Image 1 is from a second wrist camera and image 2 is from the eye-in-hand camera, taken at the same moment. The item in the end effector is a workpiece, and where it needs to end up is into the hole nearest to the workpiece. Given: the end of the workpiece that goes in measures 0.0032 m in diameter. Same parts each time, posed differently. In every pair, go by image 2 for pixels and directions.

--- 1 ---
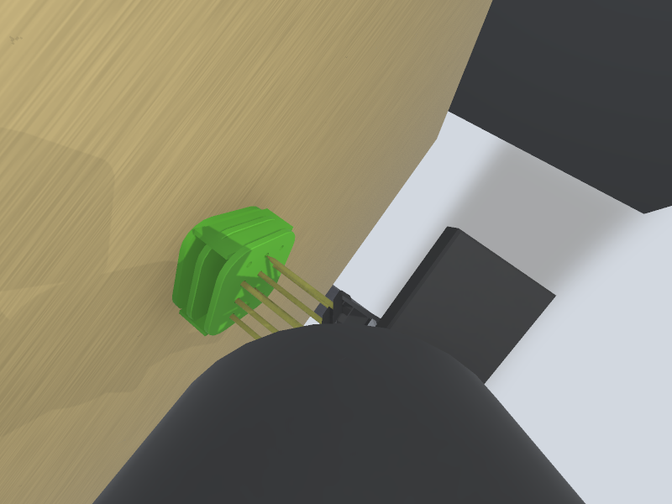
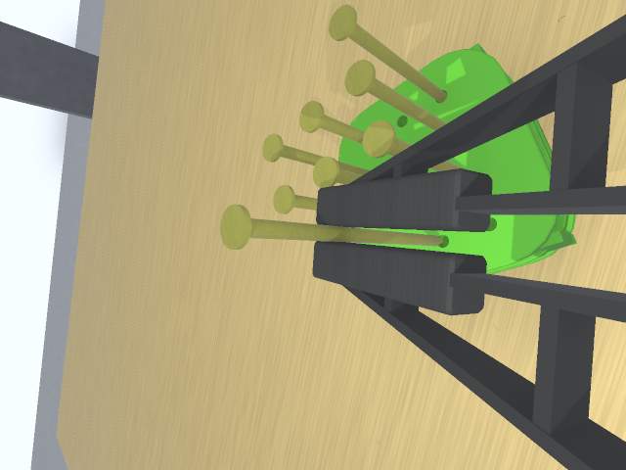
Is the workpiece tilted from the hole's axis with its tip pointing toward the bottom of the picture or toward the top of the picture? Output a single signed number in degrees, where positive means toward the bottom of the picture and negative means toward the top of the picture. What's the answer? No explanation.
0
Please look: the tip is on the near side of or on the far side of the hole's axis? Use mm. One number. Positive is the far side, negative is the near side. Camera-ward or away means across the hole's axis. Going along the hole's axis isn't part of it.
0

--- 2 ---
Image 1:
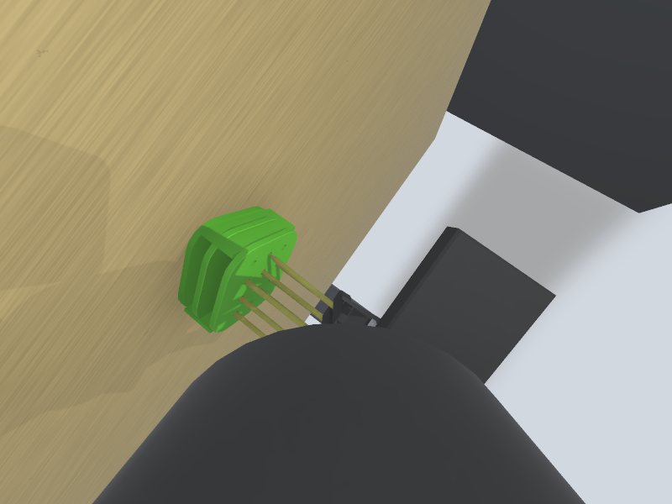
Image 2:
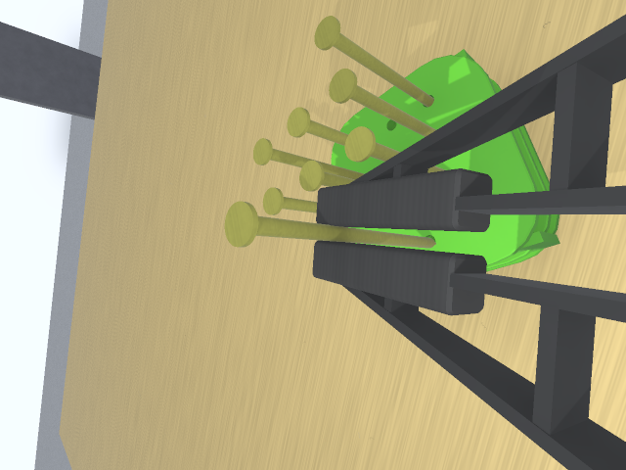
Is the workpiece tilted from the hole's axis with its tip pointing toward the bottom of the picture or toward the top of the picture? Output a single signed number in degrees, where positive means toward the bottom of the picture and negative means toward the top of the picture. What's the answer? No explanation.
+1
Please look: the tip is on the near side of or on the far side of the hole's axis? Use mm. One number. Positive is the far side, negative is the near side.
-2

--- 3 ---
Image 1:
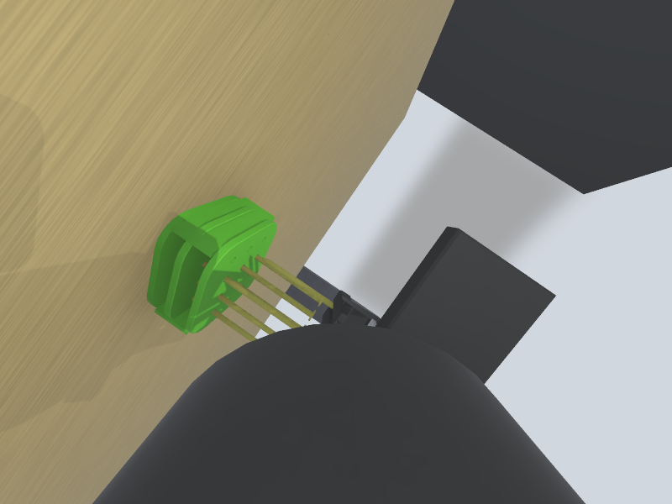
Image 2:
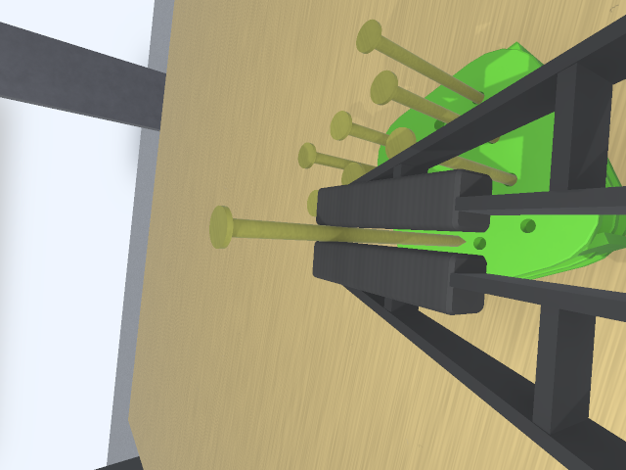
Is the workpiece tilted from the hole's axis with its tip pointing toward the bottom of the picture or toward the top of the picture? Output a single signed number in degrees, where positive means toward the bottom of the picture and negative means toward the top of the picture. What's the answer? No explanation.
0
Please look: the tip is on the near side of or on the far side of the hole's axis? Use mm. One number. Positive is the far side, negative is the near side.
0

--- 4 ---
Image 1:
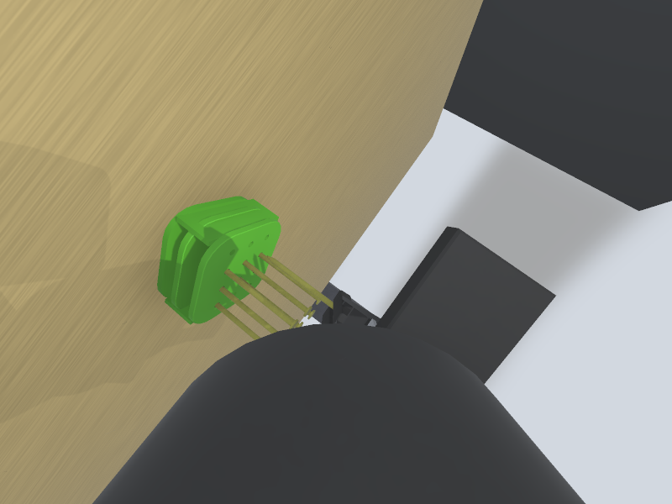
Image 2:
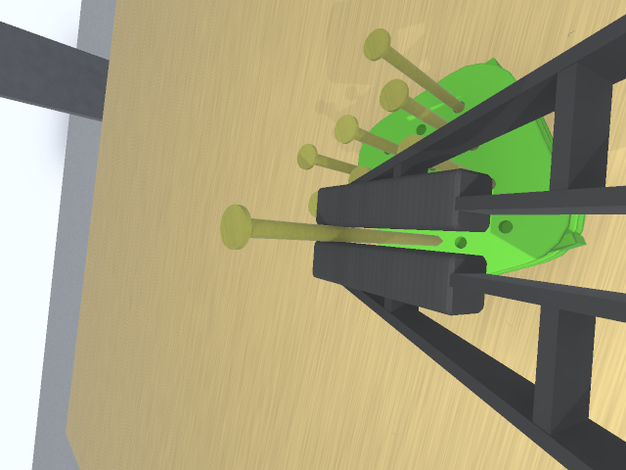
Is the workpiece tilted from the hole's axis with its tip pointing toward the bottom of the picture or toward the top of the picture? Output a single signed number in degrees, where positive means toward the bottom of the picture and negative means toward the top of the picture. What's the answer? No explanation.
0
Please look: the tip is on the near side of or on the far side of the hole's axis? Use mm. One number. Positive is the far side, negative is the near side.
+1
